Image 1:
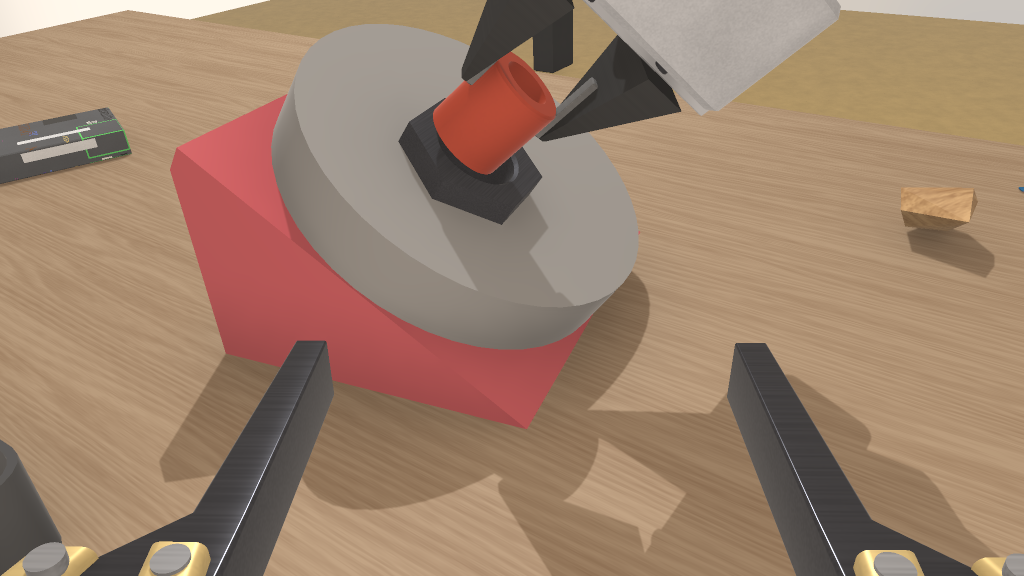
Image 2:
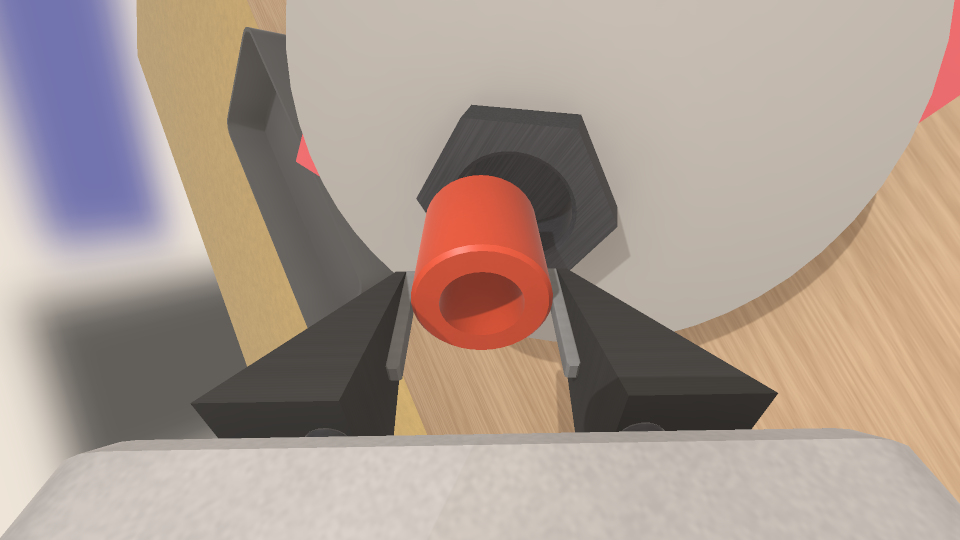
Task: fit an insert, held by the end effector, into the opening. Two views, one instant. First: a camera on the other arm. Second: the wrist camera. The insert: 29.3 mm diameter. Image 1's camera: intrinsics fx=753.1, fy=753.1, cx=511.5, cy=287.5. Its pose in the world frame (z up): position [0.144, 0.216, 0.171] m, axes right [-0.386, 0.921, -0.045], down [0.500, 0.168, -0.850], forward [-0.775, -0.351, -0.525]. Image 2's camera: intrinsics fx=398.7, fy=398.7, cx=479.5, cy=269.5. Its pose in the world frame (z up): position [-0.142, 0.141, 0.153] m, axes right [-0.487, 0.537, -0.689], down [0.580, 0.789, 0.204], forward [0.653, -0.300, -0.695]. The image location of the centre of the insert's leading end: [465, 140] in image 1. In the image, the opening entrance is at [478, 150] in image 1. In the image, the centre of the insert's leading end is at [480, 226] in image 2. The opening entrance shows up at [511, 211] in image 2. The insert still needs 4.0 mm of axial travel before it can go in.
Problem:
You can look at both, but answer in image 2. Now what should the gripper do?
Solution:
Tilt the insert's tail end 14 degrees to the left and 7 degrees further from the camera, pivoting on its leading end. Shift the insert 0.006 m to the right and 0.005 m nearer to the camera. Then guide it straight in.
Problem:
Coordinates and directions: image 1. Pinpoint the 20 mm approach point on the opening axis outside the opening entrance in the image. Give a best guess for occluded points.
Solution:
[505, 108]
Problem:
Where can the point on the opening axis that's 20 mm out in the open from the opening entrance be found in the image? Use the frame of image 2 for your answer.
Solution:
[494, 257]
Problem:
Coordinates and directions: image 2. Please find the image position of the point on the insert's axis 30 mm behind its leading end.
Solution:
[481, 303]
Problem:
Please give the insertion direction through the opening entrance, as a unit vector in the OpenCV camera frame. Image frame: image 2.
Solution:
[0.25, -0.62, 0.74]
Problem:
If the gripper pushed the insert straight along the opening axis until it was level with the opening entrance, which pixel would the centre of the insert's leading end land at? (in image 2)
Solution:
[484, 218]
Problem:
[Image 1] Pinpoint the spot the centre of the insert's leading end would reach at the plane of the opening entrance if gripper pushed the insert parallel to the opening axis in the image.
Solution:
[459, 148]
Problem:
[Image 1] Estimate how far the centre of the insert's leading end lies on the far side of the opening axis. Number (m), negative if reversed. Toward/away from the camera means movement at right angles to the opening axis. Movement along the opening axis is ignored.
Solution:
-0.006
